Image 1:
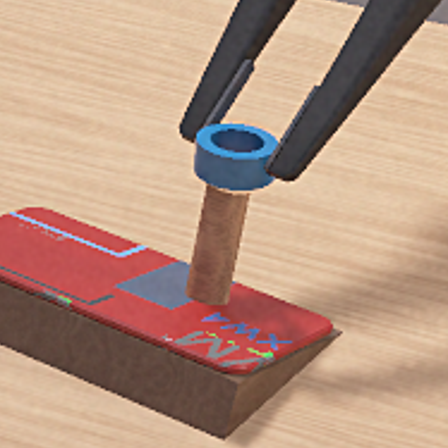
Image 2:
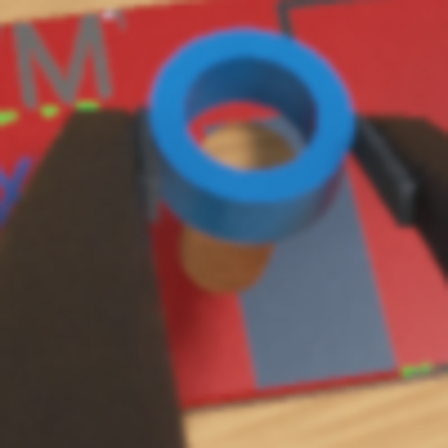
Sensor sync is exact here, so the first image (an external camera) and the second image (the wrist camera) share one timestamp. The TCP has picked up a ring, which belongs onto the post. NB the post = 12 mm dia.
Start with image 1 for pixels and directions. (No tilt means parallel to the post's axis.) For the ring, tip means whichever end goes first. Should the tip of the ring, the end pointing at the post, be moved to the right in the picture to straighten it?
No

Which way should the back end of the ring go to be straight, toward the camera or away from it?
Away from the camera, by 9°.

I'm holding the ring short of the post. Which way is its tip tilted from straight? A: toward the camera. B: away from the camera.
B

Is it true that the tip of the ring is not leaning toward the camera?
Yes
